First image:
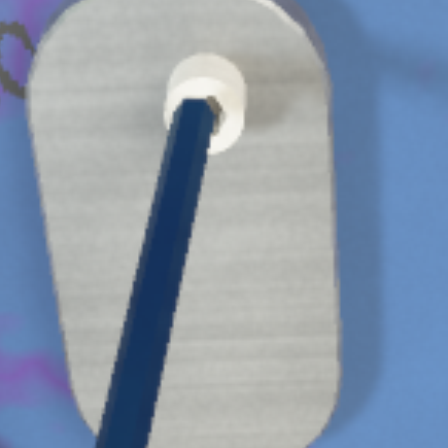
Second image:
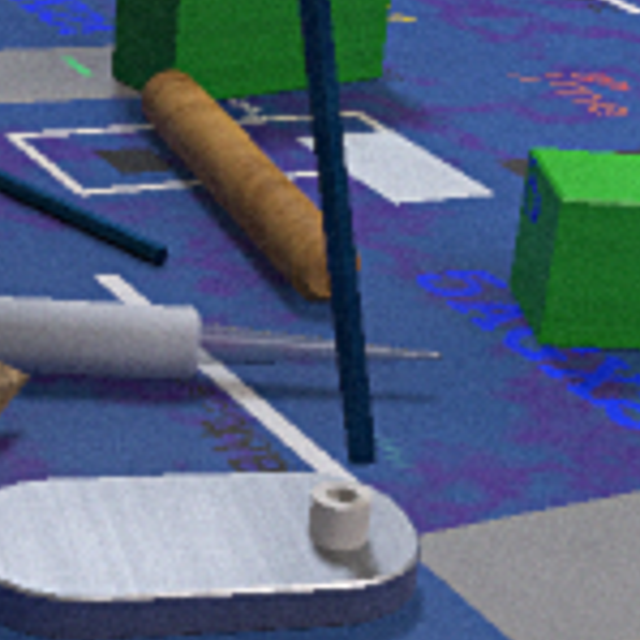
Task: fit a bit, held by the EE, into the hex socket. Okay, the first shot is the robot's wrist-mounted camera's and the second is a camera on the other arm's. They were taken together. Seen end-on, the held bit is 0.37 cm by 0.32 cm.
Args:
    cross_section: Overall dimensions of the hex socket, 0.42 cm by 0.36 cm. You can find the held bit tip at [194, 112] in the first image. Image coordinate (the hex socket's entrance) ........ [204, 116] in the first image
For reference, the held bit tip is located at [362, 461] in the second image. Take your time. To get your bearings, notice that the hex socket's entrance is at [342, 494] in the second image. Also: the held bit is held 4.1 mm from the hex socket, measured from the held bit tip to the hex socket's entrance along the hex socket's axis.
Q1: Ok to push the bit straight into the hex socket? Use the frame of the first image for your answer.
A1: Not yet. Swing the bit's rear end 3° right and 12° toward the camera, pivoting on its leading end. Turn it 7° counterclockwise, as seen from its rear end. Move the bit 1 mm right and 2 mm away from the camera. Then slide it straight in.
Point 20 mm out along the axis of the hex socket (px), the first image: [192, 220]
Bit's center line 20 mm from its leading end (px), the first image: [162, 261]
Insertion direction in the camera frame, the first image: [0.00, -0.65, 0.76]
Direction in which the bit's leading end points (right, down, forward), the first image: [0.09, -0.78, 0.62]
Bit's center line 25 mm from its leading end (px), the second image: [341, 257]
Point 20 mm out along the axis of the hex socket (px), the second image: [361, 337]
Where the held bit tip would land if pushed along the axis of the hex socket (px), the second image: [358, 492]
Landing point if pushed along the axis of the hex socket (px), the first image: [197, 93]
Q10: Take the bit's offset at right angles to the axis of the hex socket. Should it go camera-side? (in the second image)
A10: Yes.
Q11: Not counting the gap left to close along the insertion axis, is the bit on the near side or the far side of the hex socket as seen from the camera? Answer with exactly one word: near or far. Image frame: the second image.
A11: far
